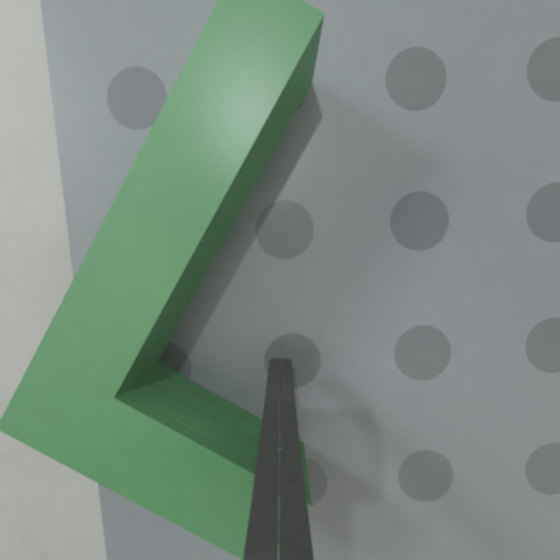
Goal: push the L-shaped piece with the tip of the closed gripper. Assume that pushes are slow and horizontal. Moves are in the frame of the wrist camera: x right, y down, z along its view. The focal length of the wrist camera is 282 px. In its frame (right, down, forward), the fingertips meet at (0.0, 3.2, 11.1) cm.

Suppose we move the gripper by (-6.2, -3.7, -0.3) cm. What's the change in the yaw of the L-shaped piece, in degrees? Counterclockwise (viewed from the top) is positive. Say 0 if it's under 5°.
0

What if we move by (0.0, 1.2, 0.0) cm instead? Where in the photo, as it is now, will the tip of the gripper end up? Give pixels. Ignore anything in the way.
(280, 390)

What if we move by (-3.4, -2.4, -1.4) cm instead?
(182, 304)

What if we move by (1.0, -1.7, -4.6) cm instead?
(325, 346)
